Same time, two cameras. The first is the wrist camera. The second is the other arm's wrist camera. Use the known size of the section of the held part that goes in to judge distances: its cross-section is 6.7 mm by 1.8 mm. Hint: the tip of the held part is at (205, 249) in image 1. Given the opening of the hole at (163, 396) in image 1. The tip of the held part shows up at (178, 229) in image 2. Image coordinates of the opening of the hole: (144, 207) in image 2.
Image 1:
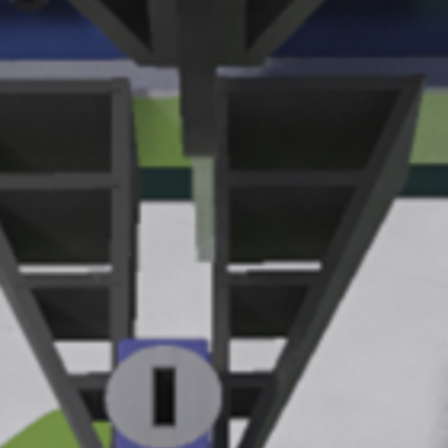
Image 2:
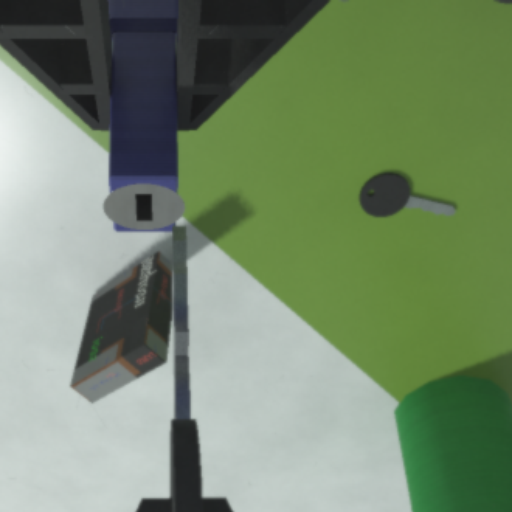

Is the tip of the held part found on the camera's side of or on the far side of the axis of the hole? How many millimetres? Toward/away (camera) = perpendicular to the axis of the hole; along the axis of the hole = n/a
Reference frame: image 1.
11 mm to the far side
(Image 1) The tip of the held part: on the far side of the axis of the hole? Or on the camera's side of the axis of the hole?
Far side
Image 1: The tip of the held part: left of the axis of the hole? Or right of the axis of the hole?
Right
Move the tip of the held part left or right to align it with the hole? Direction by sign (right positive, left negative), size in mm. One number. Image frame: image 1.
-6
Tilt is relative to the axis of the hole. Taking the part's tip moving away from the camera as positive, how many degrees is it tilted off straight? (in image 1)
2°
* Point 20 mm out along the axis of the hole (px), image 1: (153, 301)
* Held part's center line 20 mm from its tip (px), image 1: (202, 135)
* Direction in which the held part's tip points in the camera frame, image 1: [0.00, 0.33, 0.94]
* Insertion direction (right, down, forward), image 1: [0.01, 0.36, 0.93]
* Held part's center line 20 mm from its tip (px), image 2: (181, 372)
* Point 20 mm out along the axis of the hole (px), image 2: (143, 326)
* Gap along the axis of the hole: 11 mm
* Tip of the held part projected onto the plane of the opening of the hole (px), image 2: (177, 160)
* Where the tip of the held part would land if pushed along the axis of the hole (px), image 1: (207, 303)
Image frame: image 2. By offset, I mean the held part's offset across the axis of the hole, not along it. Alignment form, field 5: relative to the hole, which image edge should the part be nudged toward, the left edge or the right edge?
Left edge
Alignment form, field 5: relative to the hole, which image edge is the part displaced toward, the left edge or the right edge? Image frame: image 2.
Right edge
